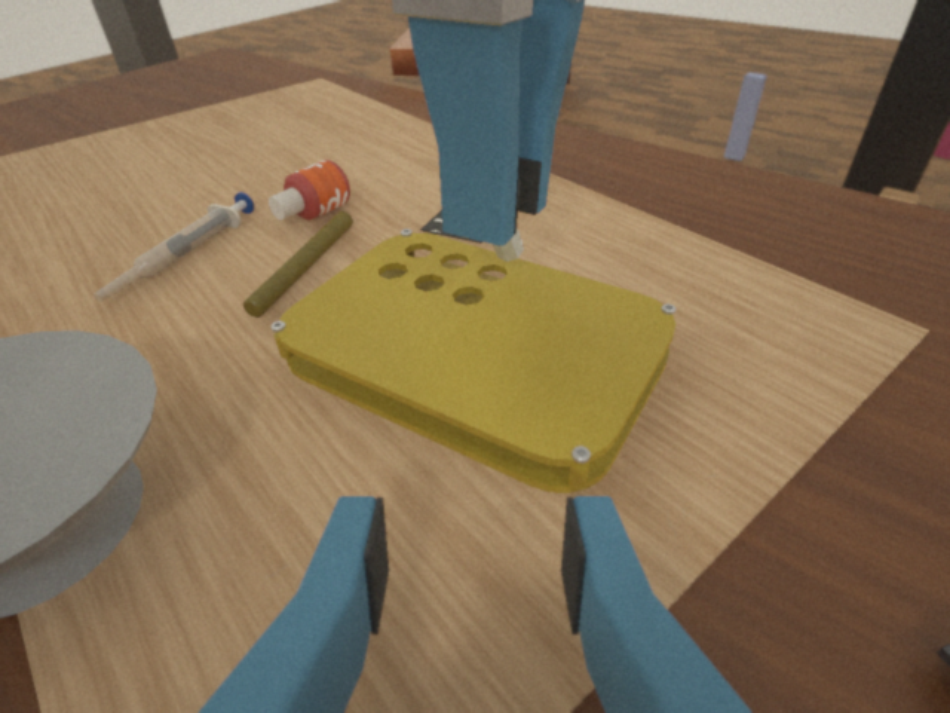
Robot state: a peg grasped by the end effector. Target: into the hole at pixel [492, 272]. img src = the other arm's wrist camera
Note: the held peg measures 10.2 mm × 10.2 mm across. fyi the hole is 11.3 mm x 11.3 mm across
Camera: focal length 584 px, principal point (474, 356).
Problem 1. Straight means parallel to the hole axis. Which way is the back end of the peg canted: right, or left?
It's canted left.

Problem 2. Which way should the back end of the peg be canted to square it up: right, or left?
It should be canted right.

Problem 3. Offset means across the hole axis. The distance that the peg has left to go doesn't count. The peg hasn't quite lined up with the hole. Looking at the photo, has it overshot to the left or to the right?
It has overshot to the right.

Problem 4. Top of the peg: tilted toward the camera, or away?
Toward

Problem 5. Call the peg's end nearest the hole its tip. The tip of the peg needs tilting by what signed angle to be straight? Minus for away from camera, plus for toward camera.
+29°

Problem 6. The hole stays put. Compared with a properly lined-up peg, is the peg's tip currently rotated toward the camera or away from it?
The tip is rotated 29° away from the camera.
